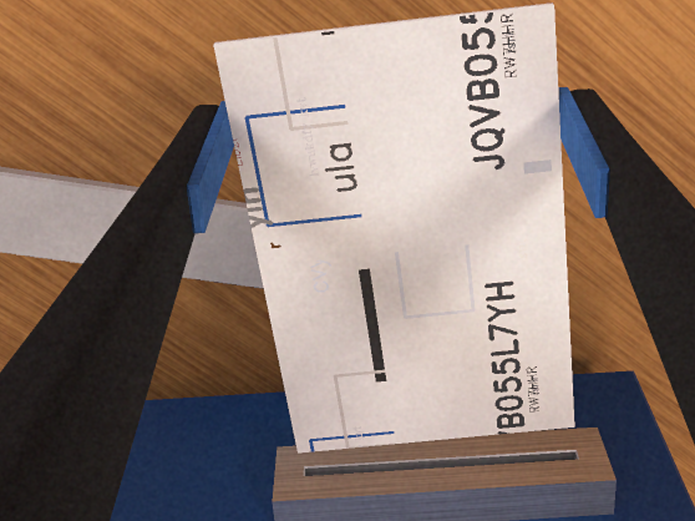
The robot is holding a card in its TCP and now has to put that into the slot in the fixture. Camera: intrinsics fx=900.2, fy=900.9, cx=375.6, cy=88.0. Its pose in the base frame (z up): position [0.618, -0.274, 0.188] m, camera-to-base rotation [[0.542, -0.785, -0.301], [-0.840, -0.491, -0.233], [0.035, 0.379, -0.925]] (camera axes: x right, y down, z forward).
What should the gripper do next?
Tilt the card's tail end 4° to the right, pivoting on its tip. Roll it 2° anticlockwise, as seen from its tail end. Shift the card 1.0 mm to the right and 3.6 mm further from the camera. Then slide it straight in.
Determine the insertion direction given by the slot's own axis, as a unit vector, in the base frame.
[-0.81, -0.58, 0.00]
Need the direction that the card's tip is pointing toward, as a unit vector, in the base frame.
[-0.77, -0.64, -0.01]
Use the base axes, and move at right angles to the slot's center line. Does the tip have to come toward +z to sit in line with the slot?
no
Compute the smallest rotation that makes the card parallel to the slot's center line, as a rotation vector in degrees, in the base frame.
[0, 0, -4]
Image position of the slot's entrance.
[441, 462]
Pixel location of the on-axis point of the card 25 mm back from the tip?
[421, 335]
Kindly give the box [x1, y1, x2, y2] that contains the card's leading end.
[305, 425, 567, 453]
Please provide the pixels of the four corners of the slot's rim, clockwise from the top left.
[306, 467], [573, 450], [576, 458], [306, 475]
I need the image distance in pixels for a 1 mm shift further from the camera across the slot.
3.8
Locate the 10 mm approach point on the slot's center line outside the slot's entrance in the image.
[440, 424]
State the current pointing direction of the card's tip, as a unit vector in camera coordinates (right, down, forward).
[0.12, 0.91, 0.39]
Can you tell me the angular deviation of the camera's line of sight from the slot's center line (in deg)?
45
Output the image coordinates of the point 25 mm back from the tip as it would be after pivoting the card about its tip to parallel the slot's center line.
[432, 333]
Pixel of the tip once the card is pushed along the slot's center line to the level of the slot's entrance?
[436, 476]
